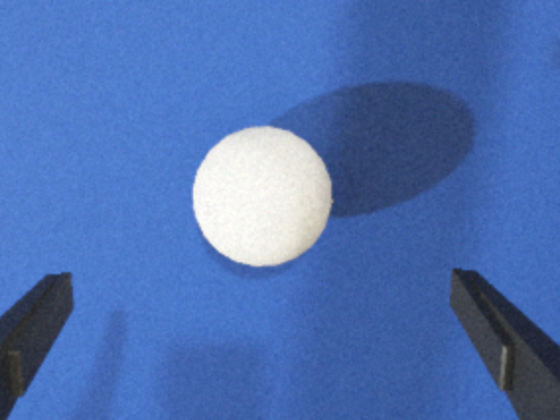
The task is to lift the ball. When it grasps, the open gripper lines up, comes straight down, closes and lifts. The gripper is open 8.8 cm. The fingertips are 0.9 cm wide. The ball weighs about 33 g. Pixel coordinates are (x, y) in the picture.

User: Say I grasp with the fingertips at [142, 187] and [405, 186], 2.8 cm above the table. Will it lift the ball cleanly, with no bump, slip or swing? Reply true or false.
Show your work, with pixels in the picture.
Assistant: Way in: clear.
The fingers overlap it by 1.9 cm from their tips.
Width at the pads: 4.5 cm
Once gripped, the pads press on it about 10° from head-on.
Weight: about 33 g
Center of mass: [262, 195], 0.5 cm horizontally from the middle of where it's gripped
The pads can hold that.
Answer: true
